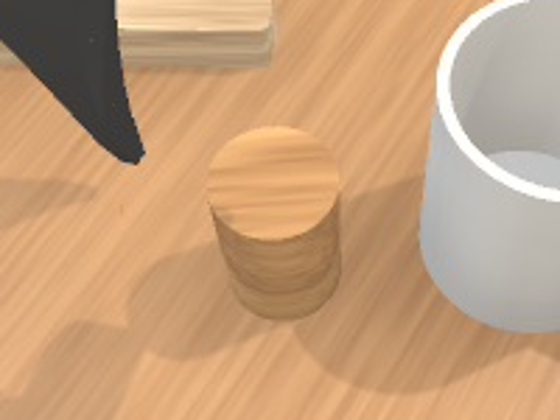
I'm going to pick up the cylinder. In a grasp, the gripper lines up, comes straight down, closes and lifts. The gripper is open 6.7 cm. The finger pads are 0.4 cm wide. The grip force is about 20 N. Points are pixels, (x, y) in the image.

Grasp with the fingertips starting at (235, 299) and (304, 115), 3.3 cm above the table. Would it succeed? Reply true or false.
true
